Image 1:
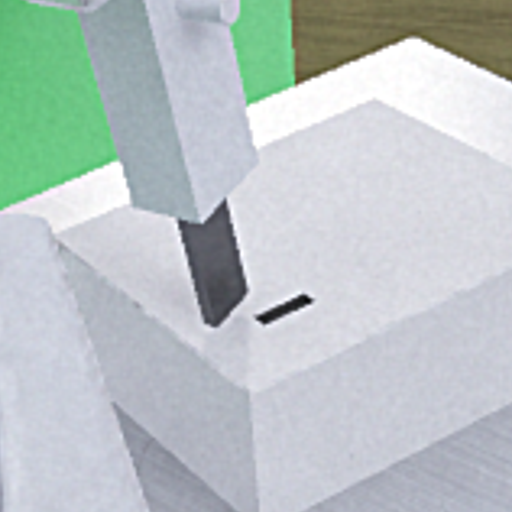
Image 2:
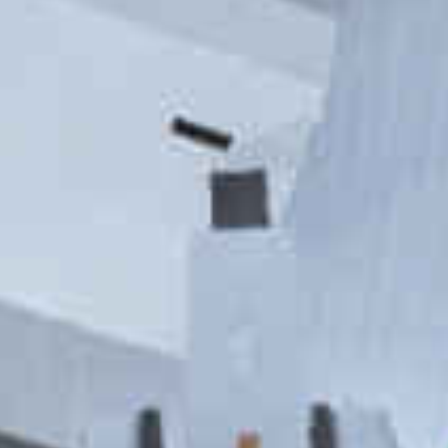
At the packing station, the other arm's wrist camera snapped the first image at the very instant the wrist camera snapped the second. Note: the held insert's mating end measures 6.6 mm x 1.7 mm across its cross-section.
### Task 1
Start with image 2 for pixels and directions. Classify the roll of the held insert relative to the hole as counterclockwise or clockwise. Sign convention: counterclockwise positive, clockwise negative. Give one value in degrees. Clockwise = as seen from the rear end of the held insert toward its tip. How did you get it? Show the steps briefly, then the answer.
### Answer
Across its tip, its midline runs from (210, 178) to (266, 175)
Matched to the hole, that would run from (211, 169) to (265, 183)
So it's rolled about 21° counterclockwise
So: 21

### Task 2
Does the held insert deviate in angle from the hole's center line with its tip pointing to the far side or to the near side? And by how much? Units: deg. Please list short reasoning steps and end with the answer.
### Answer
Tip at (238, 176)
30 mm back along its center line: (245, 338)
If it were straight, that would be at (206, 326)
The difference has a component of 3.9 px to the far side
At about 7.94 px/mm, that's 3.9 / 7.94 = 0.5 mm
Its rear end leans asin(0.5 / 30) = 1° that way, so its tip points to the near side
So: near side, 1°

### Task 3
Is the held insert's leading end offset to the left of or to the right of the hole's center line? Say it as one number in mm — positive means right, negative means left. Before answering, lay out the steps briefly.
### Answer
Tip at (238, 176), hole at (201, 134)
Gap along the axis ≈ 0.9 mm
Pushed straight in, it lands at (239, 172)
Its miss has a component of 45.9 px right
Scale that way ≈ 8.63 px/mm
Offset = 45.9 / 8.63 = 5.3 mm
So: 5.3

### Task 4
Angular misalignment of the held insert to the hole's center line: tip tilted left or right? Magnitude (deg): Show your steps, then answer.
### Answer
Tip at (238, 176)
30 mm back along its center line: (245, 338)
If it were straight, that would be at (206, 326)
The difference has a component of 41.1 px right
At about 9.83 px/mm, that's 41.1 / 9.83 = 4.2 mm
Its rear end leans asin(4.2 / 30) = 8° that way, so its tip points left
So: left, 8°

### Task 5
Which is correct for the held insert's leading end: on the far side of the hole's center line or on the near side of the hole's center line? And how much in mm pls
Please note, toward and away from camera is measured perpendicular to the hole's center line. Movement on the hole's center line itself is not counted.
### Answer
far side, 3.5 mm
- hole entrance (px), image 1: (284, 309)
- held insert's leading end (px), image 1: (226, 309)
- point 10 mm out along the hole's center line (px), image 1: (279, 233)
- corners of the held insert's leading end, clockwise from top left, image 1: (236, 290), (249, 293), (216, 329), (204, 325)
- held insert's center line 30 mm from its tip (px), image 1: (169, 82)
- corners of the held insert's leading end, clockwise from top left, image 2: (209, 171), (266, 168), (267, 181), (211, 184)
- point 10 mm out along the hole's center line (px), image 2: (189, 178)
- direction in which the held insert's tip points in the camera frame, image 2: [-0.05, -0.73, 0.68]
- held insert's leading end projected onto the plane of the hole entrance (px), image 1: (227, 316)
